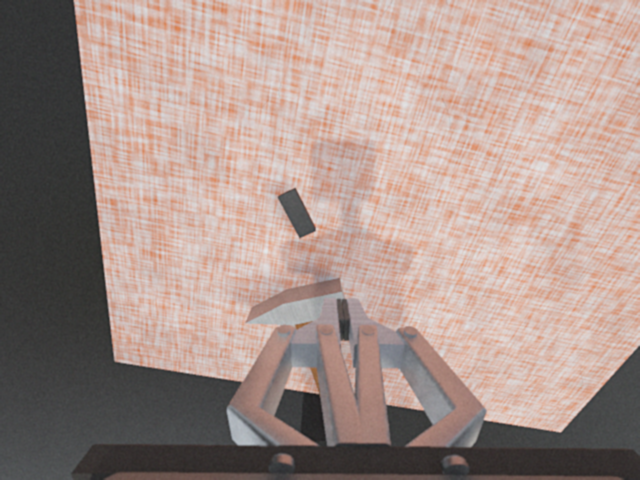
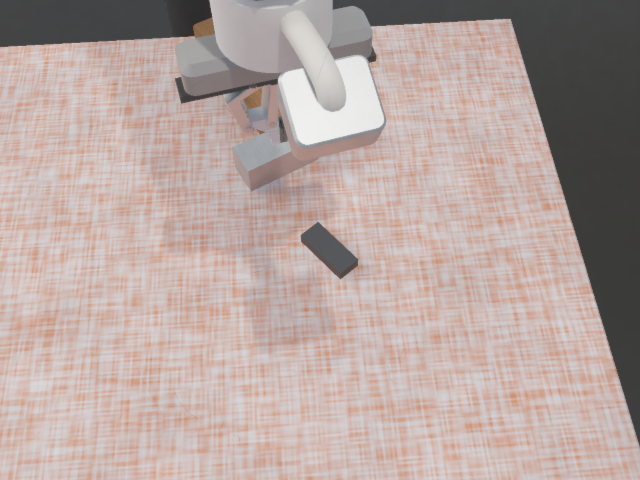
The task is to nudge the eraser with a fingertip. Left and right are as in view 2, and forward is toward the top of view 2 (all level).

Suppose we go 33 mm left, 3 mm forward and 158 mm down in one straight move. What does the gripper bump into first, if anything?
Nothing
